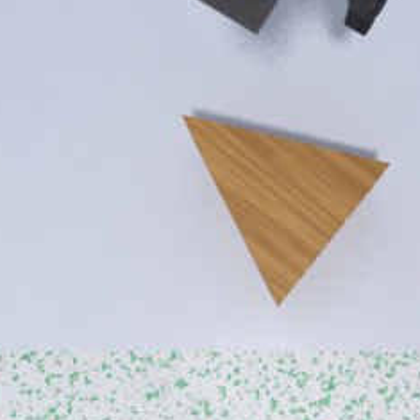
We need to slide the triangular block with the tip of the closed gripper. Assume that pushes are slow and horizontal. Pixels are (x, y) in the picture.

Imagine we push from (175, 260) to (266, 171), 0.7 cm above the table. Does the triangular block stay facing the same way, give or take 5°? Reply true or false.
false
